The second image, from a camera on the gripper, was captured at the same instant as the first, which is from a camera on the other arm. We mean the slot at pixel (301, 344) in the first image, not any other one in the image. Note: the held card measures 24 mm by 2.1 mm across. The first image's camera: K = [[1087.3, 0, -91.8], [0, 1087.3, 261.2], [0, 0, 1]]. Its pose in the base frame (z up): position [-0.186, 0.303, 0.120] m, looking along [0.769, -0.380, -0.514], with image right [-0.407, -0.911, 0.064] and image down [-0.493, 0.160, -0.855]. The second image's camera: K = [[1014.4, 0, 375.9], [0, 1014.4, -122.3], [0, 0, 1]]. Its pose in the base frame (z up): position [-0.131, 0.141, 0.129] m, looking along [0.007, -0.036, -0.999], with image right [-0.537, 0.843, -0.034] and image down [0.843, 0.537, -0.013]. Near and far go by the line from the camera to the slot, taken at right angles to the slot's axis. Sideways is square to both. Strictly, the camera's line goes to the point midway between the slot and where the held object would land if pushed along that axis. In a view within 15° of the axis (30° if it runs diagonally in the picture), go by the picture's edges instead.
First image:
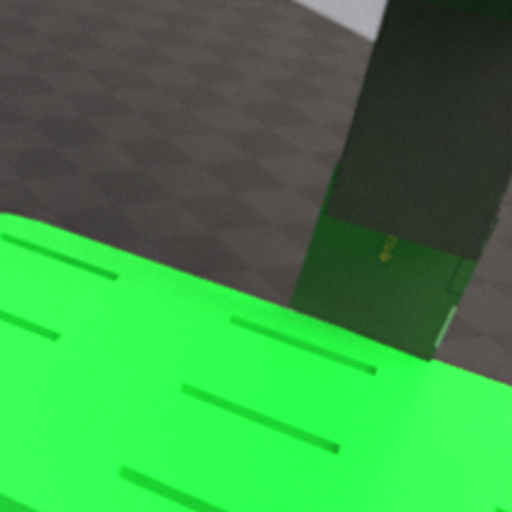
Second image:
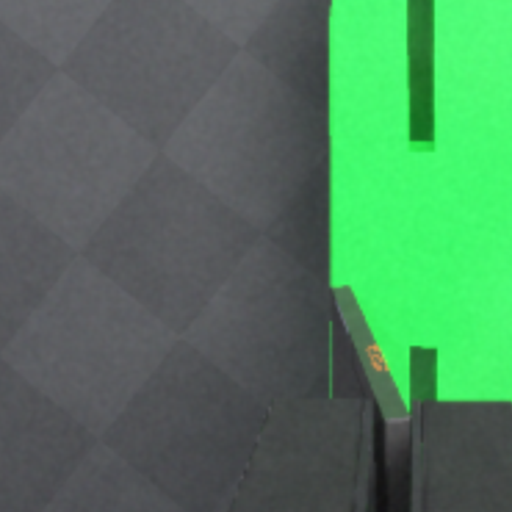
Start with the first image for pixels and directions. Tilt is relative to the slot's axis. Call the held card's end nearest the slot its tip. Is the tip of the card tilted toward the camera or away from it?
away
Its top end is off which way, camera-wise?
Toward the camera.
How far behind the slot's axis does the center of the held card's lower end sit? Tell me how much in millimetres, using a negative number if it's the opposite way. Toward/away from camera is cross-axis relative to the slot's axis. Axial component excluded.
8
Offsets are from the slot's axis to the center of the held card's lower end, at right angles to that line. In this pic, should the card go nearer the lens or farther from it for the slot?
Nearer
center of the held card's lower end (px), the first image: [358, 331]
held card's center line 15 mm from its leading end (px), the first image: [384, 267]
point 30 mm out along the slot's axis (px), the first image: [349, 185]
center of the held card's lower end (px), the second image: [341, 399]
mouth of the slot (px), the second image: [423, 462]
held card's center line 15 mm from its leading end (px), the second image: [364, 469]
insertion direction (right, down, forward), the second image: [0.03, 0.01, 1.00]
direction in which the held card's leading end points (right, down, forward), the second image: [-0.18, 0.07, 0.98]
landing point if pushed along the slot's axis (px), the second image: [342, 394]
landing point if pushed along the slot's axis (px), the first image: [357, 336]
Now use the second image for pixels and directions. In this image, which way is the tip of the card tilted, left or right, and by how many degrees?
Left, 11.8 degrees
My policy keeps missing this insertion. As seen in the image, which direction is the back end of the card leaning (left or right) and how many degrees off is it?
Right, 11.8 degrees
